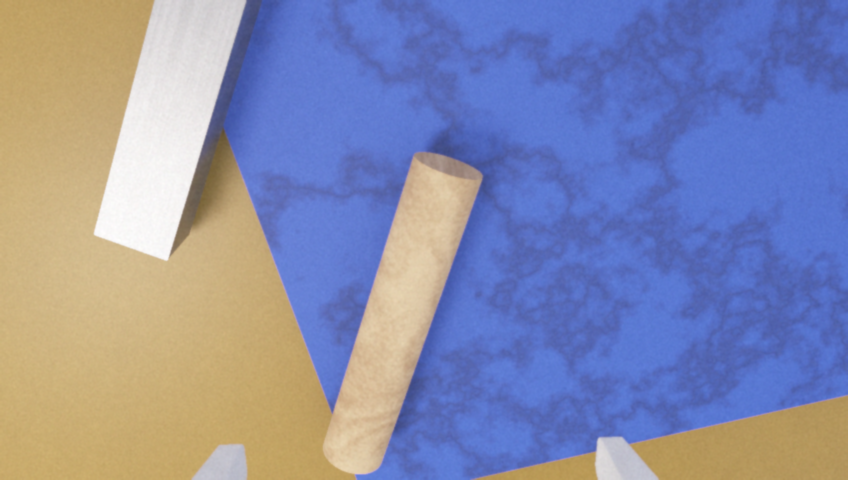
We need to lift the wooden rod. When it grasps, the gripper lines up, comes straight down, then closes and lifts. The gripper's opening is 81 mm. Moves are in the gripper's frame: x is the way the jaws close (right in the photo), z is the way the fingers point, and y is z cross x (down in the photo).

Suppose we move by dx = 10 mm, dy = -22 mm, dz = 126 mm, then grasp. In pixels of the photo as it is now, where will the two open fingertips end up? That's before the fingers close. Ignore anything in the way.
(339, 199) and (545, 196)

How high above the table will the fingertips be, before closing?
26 mm

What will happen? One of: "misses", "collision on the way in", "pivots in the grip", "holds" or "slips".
slips

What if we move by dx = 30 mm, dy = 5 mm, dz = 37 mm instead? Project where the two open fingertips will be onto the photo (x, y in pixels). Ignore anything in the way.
(383, 384) and (667, 379)

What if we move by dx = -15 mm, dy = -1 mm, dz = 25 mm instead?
(208, 393) and (515, 387)
